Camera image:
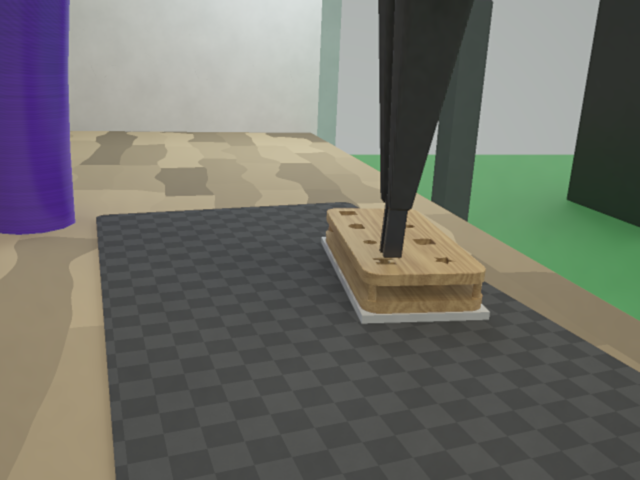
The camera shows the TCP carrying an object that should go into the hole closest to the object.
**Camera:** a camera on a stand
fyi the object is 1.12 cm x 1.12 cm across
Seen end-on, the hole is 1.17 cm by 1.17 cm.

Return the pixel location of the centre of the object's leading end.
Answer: (390, 255)
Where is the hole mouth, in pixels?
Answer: (384, 261)
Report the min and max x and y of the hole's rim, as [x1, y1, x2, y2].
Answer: [373, 257, 395, 264]
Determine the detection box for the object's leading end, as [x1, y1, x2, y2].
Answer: [380, 251, 399, 258]
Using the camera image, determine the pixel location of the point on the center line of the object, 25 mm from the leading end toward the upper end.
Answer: (395, 215)
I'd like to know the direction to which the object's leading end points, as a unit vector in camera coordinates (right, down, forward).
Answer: [-0.09, 0.94, 0.33]
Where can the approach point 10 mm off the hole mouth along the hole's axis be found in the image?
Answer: (385, 245)
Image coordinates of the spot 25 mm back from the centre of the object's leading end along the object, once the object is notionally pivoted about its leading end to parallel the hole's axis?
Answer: (393, 215)
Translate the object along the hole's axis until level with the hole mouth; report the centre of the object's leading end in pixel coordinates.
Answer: (389, 262)
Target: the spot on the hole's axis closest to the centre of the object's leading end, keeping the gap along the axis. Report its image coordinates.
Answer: (384, 253)
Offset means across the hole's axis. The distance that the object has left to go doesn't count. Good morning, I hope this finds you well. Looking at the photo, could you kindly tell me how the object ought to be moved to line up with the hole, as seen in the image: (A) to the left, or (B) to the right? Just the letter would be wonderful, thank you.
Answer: A
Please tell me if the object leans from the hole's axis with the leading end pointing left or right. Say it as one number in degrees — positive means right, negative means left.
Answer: -3
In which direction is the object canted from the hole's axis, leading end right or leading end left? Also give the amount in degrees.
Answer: Left, 3°
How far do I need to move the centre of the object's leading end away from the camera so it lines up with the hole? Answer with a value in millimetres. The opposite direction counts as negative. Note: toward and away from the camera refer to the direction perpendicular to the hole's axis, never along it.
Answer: 2.4
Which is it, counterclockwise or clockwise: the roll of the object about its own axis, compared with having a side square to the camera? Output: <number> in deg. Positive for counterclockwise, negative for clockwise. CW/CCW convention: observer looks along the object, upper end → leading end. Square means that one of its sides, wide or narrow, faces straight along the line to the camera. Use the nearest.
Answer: 17
